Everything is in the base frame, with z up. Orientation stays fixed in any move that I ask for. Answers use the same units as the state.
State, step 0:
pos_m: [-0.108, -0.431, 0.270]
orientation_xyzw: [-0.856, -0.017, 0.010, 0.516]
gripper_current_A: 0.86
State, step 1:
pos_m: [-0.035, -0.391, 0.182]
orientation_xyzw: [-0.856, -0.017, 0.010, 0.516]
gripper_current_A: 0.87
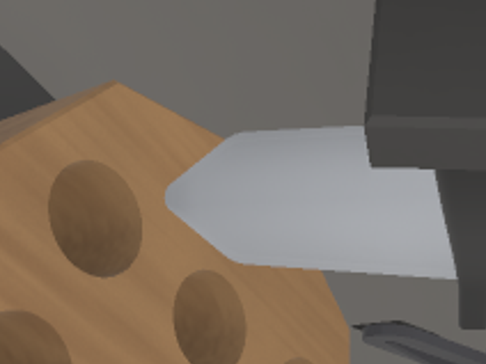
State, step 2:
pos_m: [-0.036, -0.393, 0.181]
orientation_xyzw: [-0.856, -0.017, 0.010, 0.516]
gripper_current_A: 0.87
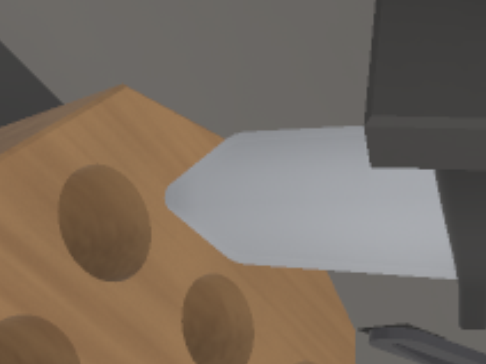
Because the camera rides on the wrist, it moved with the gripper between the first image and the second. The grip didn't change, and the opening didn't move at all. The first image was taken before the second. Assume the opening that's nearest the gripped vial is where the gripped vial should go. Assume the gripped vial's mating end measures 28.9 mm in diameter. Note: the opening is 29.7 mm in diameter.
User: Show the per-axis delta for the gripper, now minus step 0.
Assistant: [0.072, 0.038, -0.089]
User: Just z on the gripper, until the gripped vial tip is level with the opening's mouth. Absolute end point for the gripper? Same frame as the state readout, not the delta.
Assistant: [-0.036, -0.393, 0.156]
